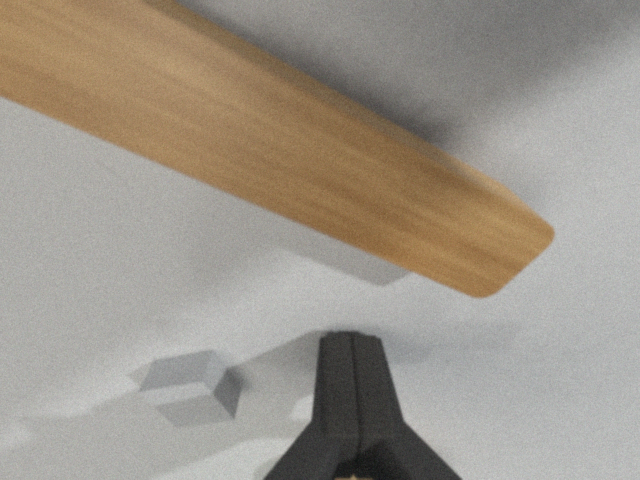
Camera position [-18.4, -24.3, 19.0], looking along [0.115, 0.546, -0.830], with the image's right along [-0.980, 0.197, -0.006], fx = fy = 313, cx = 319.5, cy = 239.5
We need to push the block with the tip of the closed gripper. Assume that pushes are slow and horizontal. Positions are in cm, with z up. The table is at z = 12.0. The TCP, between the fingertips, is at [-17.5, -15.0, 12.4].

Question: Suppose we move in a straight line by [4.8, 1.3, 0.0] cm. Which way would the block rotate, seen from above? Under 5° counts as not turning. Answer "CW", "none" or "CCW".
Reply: CW
